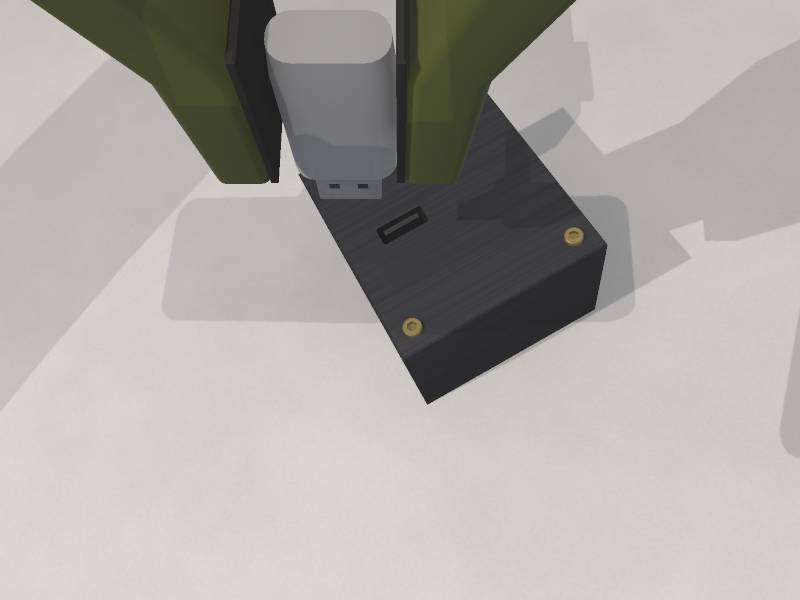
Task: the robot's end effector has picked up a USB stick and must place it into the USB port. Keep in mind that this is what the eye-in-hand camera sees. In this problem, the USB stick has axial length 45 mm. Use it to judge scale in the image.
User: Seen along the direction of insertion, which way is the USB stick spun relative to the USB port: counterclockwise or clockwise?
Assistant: It's spun clockwise.

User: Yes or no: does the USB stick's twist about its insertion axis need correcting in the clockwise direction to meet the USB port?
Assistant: No

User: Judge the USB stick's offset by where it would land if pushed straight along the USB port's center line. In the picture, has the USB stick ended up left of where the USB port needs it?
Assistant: Yes

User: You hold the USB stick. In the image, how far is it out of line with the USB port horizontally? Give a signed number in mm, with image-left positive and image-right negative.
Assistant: +7.5 mm

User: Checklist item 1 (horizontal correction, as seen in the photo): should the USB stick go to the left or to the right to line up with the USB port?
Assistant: Right

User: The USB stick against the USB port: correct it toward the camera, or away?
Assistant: away

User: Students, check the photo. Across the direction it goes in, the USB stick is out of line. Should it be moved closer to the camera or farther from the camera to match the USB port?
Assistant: Farther

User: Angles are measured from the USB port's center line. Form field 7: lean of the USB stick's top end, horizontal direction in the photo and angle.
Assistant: Right, 7°

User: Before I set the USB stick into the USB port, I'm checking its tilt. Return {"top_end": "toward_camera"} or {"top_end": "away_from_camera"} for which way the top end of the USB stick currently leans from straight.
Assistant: {"top_end": "toward_camera"}

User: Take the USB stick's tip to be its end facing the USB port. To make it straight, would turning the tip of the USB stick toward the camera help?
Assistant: Yes
